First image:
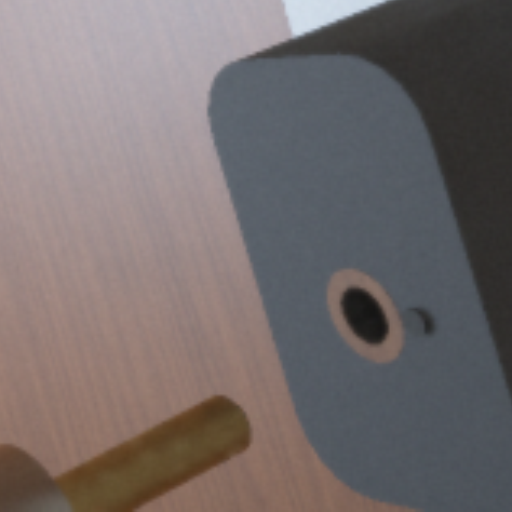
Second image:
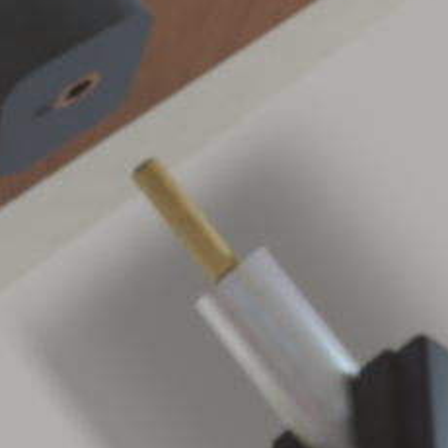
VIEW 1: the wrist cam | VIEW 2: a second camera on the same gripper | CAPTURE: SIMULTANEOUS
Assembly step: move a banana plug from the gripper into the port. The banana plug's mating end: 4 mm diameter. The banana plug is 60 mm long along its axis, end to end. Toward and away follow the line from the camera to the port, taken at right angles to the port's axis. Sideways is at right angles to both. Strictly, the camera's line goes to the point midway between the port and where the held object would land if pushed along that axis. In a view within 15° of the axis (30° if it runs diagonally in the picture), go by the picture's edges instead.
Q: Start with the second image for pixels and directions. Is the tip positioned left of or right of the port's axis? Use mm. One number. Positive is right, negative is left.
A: 0.6

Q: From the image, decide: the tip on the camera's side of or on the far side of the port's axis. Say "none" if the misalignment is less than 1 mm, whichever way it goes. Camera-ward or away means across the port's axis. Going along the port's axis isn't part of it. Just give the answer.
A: camera's side

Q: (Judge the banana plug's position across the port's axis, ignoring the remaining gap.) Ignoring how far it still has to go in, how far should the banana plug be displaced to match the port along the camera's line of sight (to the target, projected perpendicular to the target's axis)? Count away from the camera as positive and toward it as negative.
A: +2.2 mm

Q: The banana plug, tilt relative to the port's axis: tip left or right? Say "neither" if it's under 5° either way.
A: neither
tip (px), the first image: (235, 419)
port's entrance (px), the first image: (364, 315)
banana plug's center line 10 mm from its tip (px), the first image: (126, 476)
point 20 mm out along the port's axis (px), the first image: (160, 419)
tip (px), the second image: (142, 165)
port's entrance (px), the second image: (77, 90)
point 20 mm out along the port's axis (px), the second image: (168, 206)
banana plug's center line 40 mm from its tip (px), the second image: (342, 419)
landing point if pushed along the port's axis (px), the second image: (78, 83)
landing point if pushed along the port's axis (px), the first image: (375, 346)
